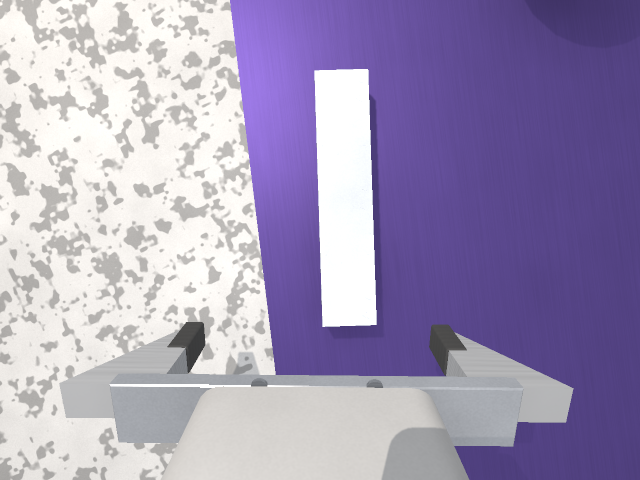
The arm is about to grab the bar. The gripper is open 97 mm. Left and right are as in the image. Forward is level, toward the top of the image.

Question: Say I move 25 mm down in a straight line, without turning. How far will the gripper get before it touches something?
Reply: All the way
